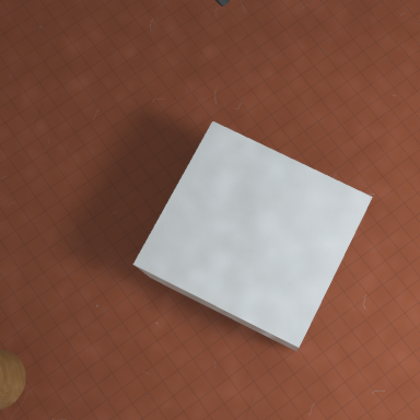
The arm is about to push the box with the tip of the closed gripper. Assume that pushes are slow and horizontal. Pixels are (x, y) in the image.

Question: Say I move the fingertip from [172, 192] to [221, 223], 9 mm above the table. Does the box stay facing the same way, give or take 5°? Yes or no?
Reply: Yes
